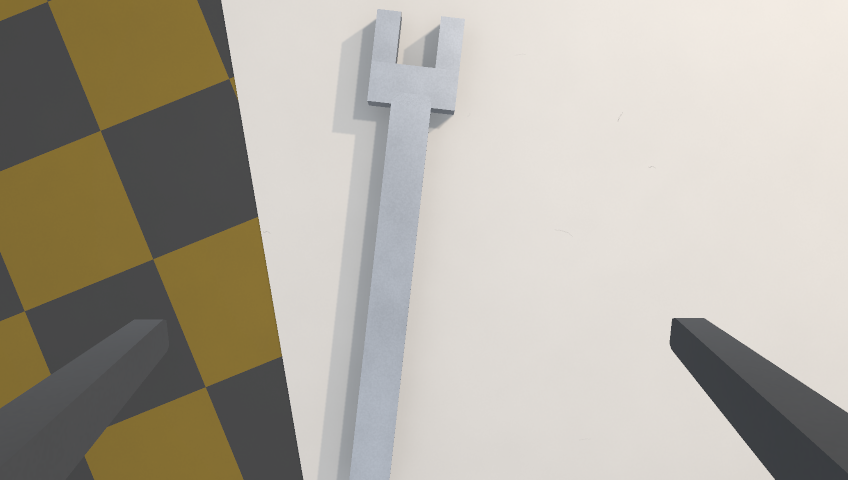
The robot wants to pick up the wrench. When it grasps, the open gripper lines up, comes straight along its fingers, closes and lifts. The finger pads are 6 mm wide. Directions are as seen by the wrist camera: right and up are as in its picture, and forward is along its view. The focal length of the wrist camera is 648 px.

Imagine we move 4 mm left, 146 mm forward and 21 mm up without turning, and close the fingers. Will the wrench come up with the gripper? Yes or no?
Yes

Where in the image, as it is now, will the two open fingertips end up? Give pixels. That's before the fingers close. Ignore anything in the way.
(299, 229) and (524, 228)

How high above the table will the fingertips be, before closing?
7 mm

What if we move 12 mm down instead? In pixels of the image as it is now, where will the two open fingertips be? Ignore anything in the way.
(167, 397) and (670, 395)

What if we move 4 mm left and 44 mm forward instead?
(223, 307) and (589, 306)

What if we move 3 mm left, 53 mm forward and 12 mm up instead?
(235, 256) and (580, 255)

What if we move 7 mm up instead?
(167, 293) and (670, 292)
